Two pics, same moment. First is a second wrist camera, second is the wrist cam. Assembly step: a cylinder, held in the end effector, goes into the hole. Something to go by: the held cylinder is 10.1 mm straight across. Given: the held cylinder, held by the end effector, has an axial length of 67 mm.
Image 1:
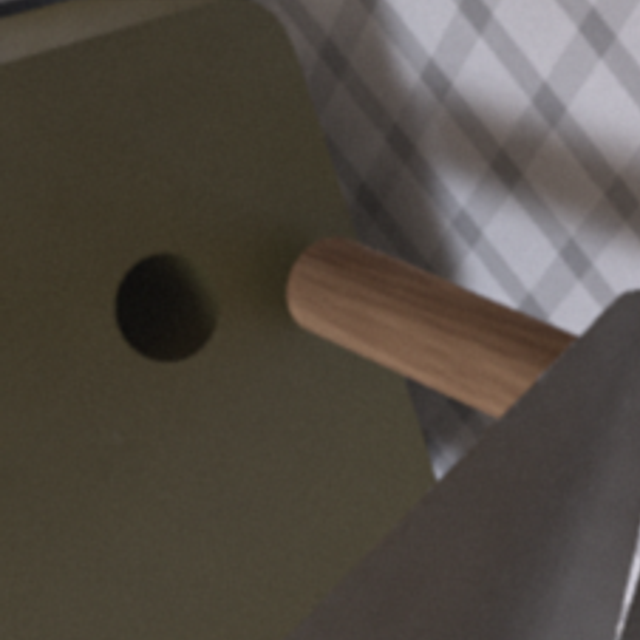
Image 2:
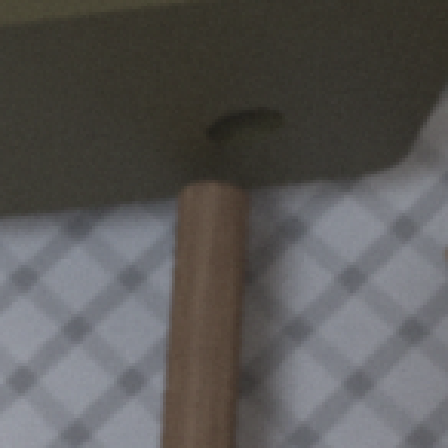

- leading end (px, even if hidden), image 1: [323, 282]
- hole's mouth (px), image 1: [168, 308]
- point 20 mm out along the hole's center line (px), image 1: [294, 332]
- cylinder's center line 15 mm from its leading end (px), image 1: [424, 327]
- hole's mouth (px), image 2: [245, 126]
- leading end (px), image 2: [214, 191]
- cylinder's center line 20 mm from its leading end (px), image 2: [205, 323]
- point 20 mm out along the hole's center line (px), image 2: [270, 266]
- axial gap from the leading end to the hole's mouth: 2.6 mm
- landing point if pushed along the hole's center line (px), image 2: [211, 175]
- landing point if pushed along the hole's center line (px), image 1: [308, 280]

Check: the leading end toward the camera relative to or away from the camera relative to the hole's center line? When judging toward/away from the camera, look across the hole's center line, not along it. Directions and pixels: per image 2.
away

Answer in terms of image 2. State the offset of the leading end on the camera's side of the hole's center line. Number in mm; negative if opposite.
-14.2

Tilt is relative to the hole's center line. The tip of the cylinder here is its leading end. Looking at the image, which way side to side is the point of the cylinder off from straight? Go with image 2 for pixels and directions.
Right

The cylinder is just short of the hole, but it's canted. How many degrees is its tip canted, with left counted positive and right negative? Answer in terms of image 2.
-12°

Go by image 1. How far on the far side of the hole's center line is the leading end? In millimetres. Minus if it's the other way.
14.4
